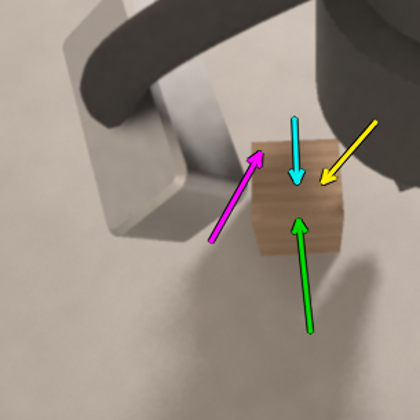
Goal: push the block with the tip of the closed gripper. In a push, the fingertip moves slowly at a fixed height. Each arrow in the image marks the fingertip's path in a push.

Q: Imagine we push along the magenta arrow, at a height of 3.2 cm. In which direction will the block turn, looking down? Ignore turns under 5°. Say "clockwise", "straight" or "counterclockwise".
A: clockwise
